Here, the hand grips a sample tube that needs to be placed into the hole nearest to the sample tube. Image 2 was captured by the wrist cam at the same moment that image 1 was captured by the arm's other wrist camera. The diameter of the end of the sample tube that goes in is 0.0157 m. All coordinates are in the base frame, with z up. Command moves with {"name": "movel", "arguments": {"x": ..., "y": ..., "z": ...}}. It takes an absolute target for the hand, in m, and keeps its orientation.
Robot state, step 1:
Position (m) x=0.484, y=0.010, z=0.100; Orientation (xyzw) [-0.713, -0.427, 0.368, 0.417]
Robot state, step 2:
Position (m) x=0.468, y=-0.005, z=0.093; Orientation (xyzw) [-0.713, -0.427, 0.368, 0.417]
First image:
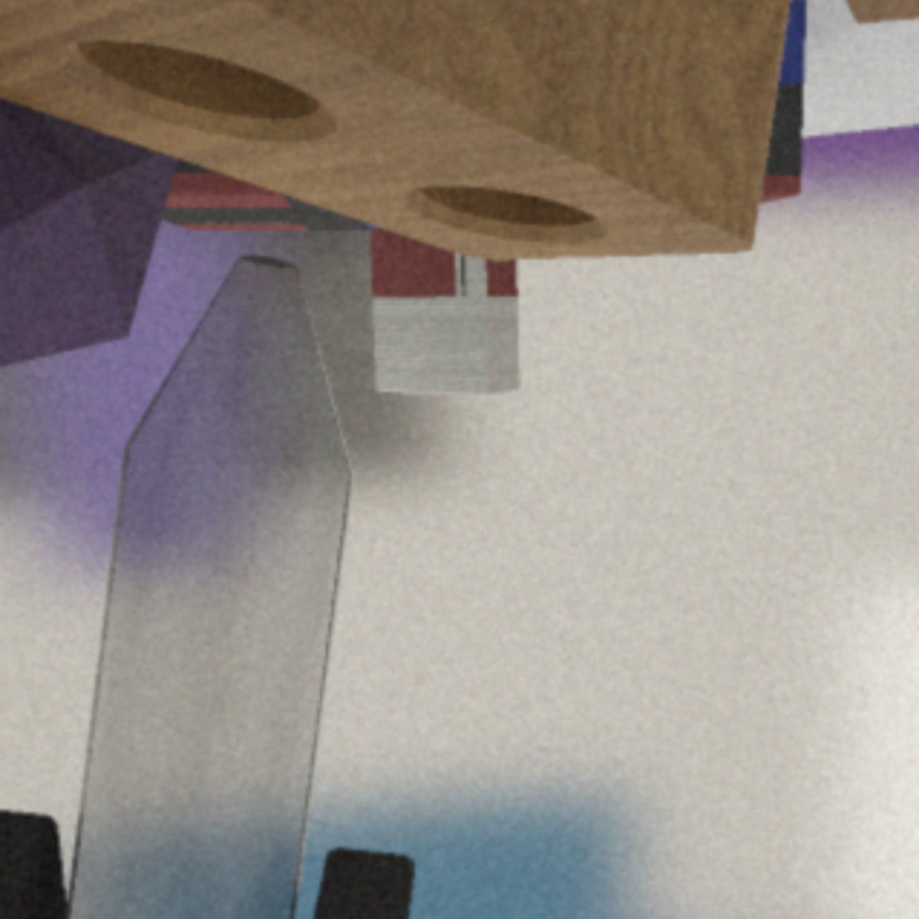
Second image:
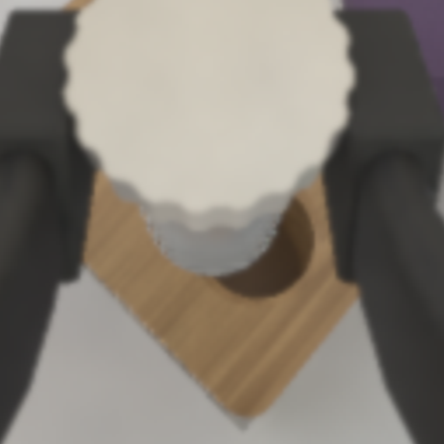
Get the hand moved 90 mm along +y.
{"name": "movel", "arguments": {"x": 0.468, "y": 0.085, "z": 0.093}}
